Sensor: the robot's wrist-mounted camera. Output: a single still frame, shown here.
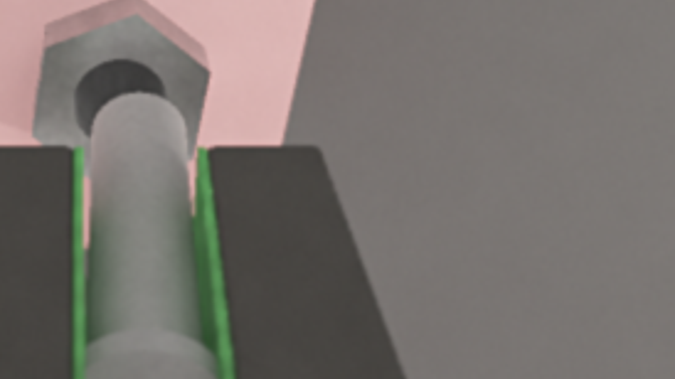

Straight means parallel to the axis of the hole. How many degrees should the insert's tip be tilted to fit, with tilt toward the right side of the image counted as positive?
-2°
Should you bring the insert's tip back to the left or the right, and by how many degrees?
The left, 2°
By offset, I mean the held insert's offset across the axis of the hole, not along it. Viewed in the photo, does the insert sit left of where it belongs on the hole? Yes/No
No
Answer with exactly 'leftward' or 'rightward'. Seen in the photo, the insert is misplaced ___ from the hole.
rightward
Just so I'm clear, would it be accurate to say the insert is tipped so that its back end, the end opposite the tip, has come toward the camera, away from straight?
No
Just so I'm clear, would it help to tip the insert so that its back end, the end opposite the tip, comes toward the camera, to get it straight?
Yes
